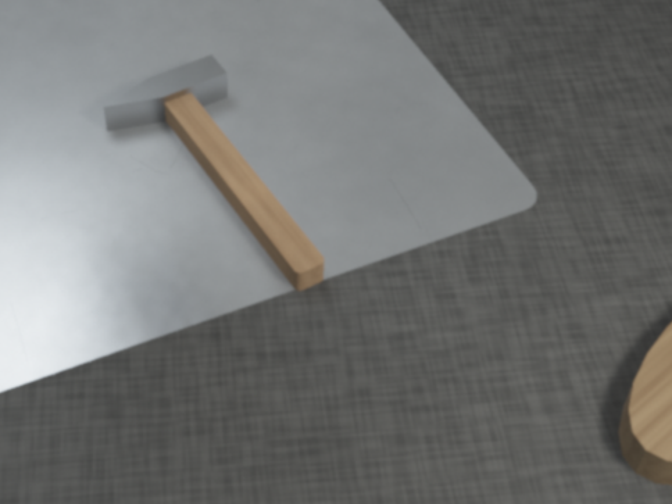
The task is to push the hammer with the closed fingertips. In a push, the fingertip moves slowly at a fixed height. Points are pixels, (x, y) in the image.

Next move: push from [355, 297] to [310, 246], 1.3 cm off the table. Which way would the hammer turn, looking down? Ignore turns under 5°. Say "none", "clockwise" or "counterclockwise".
none
